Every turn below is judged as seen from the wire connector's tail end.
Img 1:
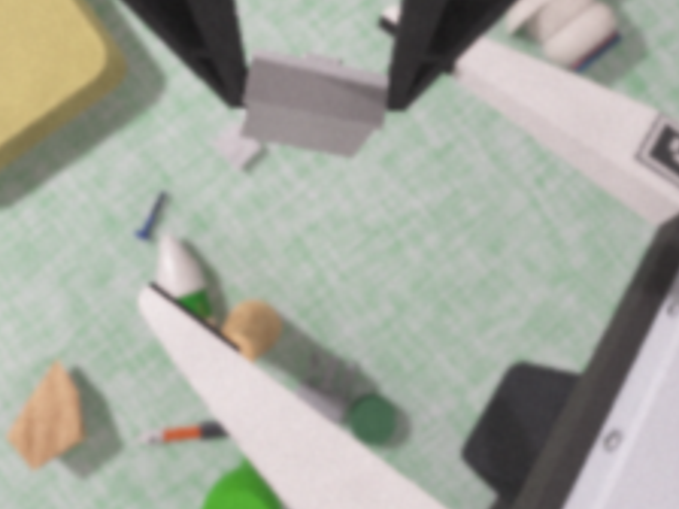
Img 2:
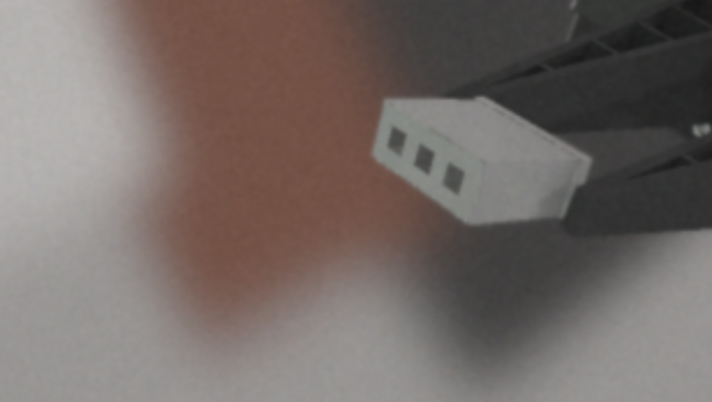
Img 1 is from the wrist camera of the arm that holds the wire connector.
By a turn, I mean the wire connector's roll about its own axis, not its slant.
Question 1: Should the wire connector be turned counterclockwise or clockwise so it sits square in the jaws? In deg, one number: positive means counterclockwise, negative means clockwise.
7.2

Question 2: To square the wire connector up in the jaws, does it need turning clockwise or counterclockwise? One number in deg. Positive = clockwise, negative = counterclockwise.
-7.2
